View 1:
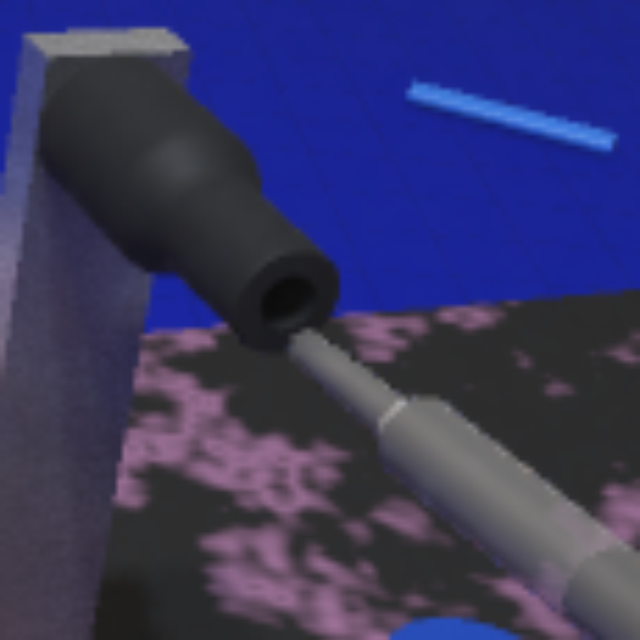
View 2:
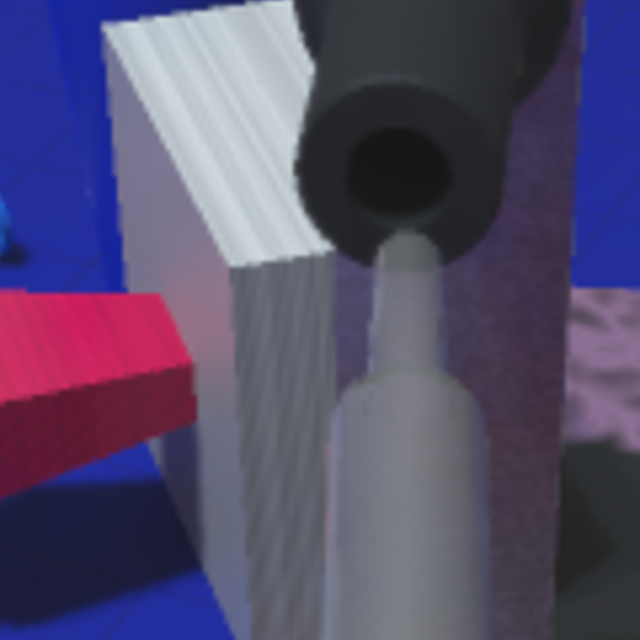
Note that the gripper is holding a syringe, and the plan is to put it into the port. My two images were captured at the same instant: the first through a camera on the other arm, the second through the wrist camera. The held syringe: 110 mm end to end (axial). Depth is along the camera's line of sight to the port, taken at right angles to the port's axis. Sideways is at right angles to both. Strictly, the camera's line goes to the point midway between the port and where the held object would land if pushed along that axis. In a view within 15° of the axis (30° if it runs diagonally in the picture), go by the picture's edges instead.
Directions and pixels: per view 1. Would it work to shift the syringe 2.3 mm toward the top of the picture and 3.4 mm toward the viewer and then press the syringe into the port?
No. Swing the syringe's back end 4° toward the bottom of the picture and 3° toward the viewer, pivoting on its leading end. Then make that move, and guide it straight in.
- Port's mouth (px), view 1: (288, 302)
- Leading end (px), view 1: (303, 346)
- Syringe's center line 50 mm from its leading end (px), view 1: (602, 588)
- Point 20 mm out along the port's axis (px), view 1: (379, 392)
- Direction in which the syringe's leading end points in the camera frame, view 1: [-0.39, -0.40, 0.83]
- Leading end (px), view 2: (408, 261)
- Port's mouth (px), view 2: (398, 179)
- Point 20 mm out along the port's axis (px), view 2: (367, 348)
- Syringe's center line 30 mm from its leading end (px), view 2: (407, 524)
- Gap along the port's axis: 3.3 mm
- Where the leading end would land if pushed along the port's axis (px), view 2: (413, 235)
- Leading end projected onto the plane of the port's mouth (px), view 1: (289, 331)
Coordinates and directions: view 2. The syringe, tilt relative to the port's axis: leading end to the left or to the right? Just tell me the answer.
Left
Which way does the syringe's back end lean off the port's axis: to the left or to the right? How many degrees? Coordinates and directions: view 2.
Right, 5°
